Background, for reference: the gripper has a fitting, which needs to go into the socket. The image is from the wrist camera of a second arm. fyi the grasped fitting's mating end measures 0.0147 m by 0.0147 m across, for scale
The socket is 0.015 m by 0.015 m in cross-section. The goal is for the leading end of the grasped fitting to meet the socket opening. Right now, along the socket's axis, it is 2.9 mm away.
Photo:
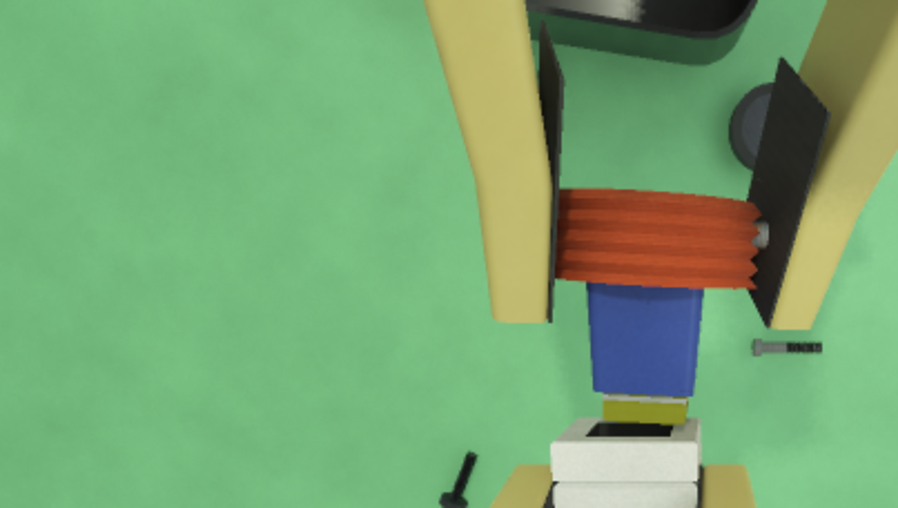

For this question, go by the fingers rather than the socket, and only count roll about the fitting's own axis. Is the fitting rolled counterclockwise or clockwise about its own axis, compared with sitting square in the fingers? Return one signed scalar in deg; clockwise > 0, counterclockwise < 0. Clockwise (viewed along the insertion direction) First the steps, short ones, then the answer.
Across its tip, its midline runs from (610, 413) to (684, 417)
Square in the fingers, that would run from (610, 415) to (683, 414)
So it's rolled about 18° clockwise
=> 18
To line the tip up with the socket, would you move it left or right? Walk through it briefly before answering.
Tip at (647, 415), socket at (631, 429)
Gap along the axis ≈ 2.9 mm
Pushed straight in, it lands at (647, 430)
Its miss has a component of 15.9 px right
Scale that way ≈ 5.3 px/mm
Offset = 15.9 / 5.3 = 3.0 mm
=> Left
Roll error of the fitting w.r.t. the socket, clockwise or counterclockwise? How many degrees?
Counterclockwise, 1 deg
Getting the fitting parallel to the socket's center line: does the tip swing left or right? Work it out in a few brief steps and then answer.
Tip at (647, 415)
30 mm back along its center line: (651, 245)
If it were straight, that would be at (642, 245)
The difference has a component of 8.5 px right
At about 5.73 px/mm, that's 8.5 / 5.73 = 1.5 mm
Its rear end leans asin(1.5 / 30) = 3° that way, so its tip points left
=> Right
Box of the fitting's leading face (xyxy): [605, 406, 685, 425]
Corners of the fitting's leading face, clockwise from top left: (614, 406), (685, 409), (683, 425), (605, 421)
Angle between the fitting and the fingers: 28 deg
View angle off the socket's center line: 79 deg
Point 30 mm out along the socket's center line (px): (626, 263)
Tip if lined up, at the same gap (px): (631, 413)
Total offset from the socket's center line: 3.5 mm
